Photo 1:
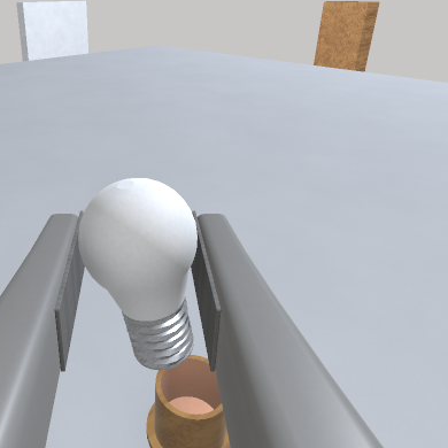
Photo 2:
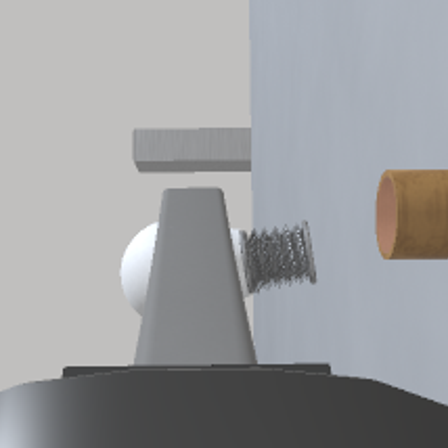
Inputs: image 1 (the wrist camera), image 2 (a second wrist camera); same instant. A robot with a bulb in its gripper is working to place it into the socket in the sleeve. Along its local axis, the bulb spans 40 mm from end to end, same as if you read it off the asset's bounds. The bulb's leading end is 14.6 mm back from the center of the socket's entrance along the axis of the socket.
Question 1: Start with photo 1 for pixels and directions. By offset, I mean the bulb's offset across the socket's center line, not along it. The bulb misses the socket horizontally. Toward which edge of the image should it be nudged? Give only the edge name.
right
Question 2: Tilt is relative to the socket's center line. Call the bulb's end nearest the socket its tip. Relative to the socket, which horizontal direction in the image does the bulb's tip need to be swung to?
Left
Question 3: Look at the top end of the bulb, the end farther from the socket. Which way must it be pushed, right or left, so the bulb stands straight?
Right
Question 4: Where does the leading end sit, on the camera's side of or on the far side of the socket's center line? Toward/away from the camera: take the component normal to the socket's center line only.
camera's side
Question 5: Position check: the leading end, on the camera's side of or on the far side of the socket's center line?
camera's side
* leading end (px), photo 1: (163, 346)
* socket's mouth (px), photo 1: (192, 384)
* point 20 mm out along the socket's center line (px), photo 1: (197, 320)
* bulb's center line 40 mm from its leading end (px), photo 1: (125, 186)
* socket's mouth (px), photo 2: (386, 215)
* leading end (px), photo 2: (311, 251)
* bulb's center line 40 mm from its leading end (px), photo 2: (125, 282)
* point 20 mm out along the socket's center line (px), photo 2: (287, 216)
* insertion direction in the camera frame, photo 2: [1.00, -0.01, 0.00]
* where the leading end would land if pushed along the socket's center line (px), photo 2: (382, 250)
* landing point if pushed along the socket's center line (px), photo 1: (162, 392)
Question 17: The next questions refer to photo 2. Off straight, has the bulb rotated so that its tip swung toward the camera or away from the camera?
Toward the camera
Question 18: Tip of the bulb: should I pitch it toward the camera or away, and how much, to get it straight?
Away, 7.4°
